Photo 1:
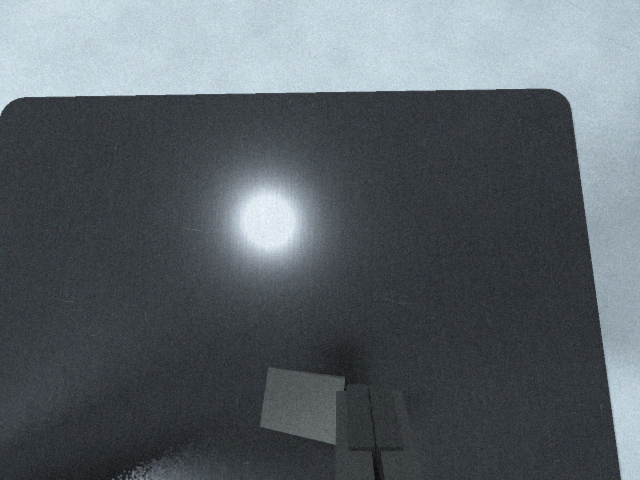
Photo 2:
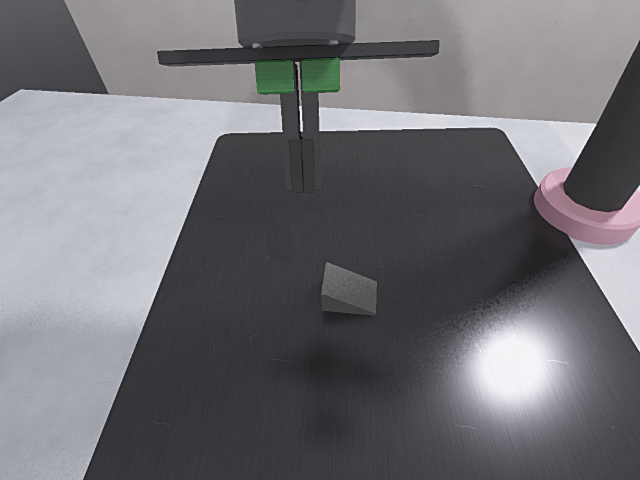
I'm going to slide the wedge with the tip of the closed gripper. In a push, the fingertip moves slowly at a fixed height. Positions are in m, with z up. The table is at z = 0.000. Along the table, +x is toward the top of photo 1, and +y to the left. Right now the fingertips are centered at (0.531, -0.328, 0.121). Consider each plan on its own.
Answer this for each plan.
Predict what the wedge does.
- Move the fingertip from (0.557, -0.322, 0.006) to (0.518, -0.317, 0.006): It slides, and turns clockwise by about 65° (seen from above).
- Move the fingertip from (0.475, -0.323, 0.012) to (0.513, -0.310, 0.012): It slides, and turns counterclockwise by about 10° (seen from above).
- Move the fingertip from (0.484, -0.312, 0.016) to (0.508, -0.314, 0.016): It slides, and turns counterclockwise by about 20° (seen from above).
